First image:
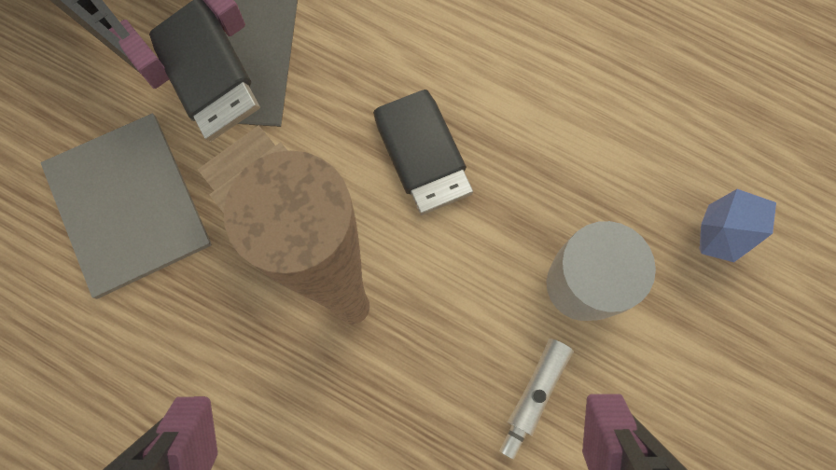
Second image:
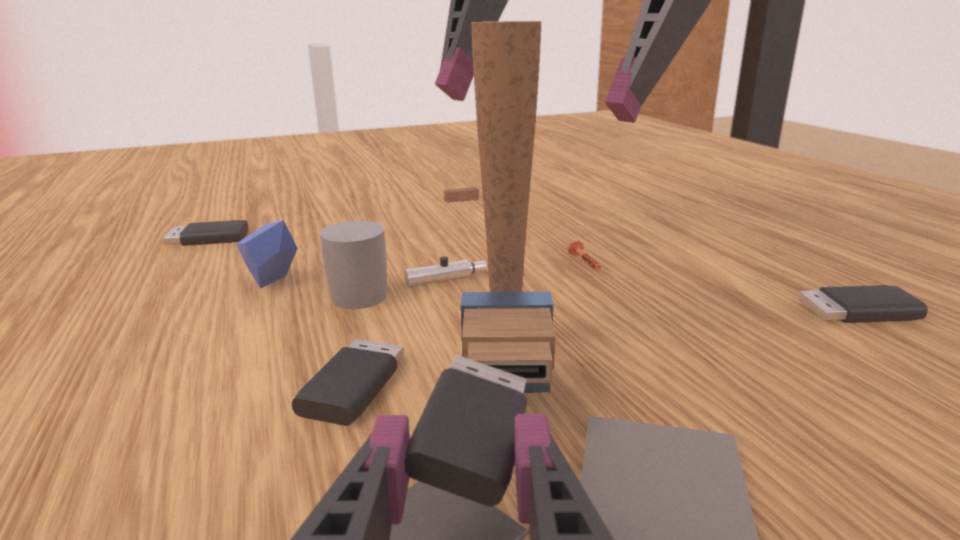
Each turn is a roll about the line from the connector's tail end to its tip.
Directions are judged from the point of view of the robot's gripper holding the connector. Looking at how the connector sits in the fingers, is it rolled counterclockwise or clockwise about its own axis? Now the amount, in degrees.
16 degrees clockwise

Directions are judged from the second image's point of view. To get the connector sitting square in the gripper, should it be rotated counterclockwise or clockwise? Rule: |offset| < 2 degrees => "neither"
Counterclockwise

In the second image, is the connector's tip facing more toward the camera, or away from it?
Away

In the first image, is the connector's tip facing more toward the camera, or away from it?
Toward

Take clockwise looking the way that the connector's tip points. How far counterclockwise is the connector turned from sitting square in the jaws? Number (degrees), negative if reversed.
-16

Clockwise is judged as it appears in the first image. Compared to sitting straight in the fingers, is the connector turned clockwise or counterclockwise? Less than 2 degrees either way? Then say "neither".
Counterclockwise
